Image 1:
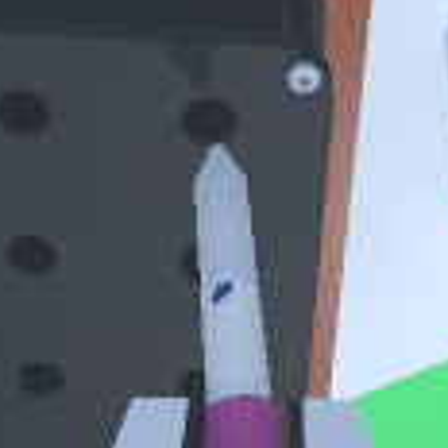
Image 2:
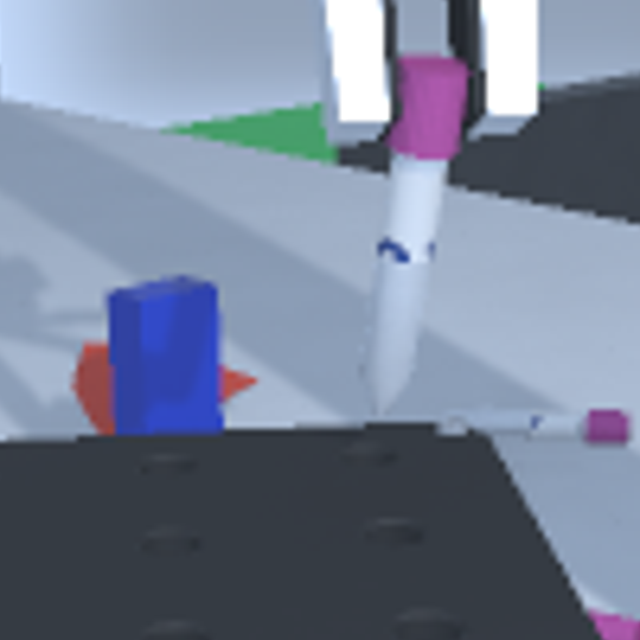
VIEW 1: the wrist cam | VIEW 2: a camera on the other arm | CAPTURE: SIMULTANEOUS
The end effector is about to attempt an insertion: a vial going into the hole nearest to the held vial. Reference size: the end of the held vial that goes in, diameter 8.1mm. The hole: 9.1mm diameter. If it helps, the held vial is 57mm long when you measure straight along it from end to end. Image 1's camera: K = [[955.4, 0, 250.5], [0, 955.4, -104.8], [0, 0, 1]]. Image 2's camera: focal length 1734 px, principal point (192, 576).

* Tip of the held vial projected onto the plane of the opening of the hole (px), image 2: (377, 455)
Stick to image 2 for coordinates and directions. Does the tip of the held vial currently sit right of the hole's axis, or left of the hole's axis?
Right
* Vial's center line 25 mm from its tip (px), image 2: (401, 270)
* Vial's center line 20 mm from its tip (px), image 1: (226, 252)
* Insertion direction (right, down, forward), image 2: [0.04, 0.91, 0.40]
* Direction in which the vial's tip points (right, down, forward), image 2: [-0.09, 0.84, 0.54]
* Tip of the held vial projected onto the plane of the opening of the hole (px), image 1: (219, 122)
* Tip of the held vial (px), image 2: (378, 415)
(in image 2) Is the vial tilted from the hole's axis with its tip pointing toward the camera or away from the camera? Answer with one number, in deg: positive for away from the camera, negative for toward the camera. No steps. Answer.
8
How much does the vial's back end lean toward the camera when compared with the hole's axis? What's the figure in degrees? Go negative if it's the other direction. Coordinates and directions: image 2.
8
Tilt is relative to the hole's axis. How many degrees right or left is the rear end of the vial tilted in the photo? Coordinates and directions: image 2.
8° right.
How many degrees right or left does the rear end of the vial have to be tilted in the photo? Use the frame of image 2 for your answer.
8° left.
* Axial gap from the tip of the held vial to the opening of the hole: 6.9 mm
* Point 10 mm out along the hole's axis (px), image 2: (367, 397)
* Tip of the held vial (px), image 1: (217, 148)
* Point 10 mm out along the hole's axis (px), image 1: (205, 160)
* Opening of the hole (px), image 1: (209, 122)
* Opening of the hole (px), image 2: (367, 456)
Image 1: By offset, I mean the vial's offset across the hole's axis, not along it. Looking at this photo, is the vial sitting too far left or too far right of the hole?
It's sitting too far right.
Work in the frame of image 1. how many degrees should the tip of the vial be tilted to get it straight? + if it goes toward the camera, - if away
-9°
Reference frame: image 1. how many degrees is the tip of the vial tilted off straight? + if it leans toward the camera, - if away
+9°
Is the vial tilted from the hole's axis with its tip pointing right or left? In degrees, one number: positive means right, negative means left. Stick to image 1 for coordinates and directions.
-7
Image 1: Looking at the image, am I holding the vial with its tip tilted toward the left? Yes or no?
Yes
